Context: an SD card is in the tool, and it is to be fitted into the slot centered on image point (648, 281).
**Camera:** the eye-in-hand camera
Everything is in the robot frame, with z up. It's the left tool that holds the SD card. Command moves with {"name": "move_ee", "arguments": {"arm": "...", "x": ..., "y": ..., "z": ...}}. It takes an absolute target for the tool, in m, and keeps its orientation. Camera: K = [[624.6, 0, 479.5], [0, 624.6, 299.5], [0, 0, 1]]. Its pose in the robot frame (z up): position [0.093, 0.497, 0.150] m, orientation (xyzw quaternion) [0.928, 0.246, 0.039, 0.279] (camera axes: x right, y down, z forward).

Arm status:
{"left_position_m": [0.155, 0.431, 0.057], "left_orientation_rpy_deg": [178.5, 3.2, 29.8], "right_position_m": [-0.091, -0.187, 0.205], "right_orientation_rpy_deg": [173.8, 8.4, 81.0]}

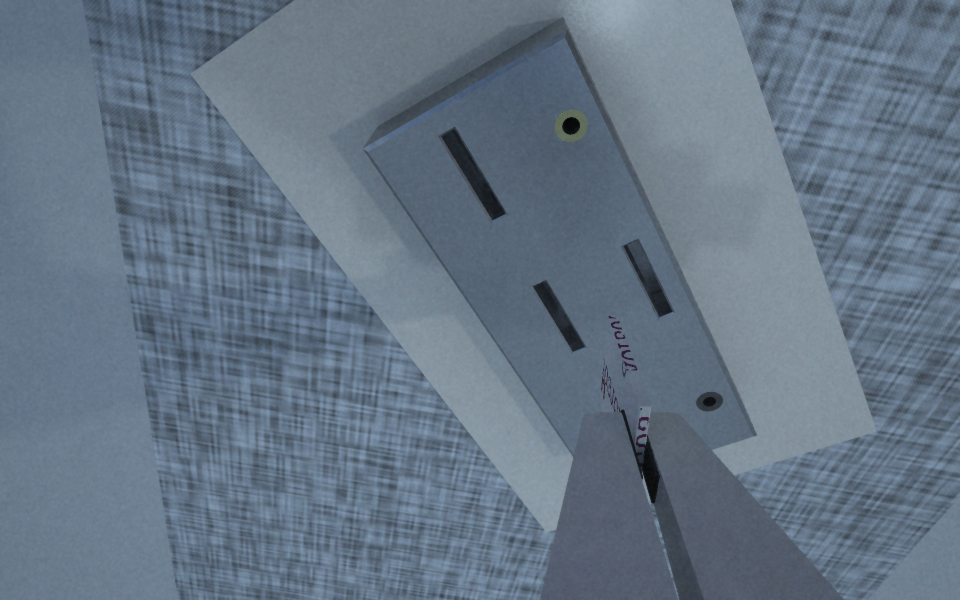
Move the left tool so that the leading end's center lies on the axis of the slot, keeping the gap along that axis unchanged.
{"name": "move_ee", "arguments": {"arm": "left", "x": 0.167, "y": 0.439, "z": 0.057}}
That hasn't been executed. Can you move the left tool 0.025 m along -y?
{"name": "move_ee", "arguments": {"arm": "left", "x": 0.155, "y": 0.406, "z": 0.057}}
